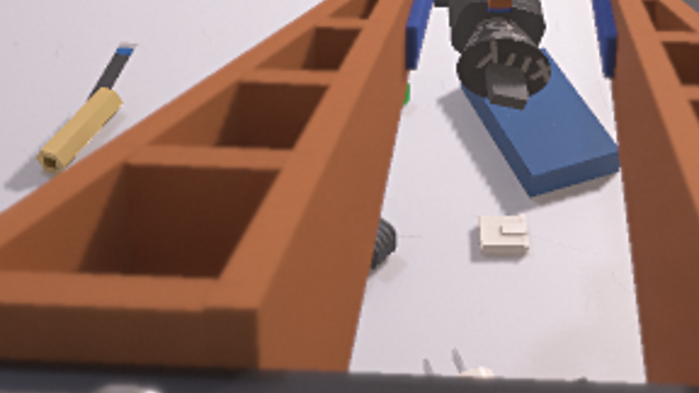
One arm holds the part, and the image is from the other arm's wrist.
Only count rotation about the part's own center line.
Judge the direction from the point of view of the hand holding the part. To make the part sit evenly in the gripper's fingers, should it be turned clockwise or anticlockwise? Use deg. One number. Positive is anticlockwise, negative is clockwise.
-17
